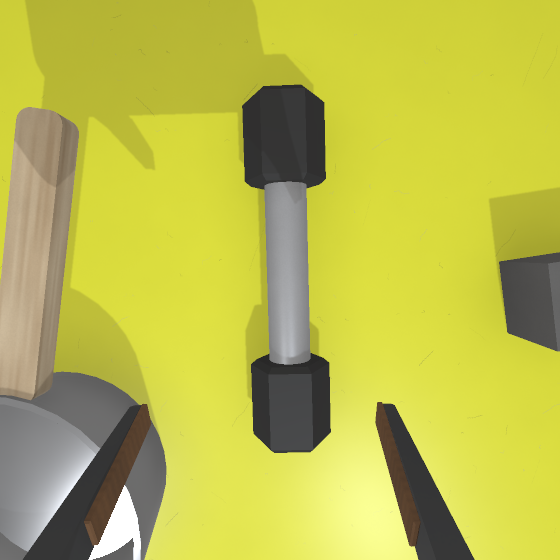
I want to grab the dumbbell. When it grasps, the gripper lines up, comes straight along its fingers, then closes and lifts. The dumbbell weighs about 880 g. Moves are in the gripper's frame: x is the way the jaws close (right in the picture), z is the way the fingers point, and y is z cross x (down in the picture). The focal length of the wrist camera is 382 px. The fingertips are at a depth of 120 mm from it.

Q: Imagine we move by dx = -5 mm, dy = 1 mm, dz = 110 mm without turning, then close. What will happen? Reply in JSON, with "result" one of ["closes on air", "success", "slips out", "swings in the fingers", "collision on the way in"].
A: {"result": "success"}
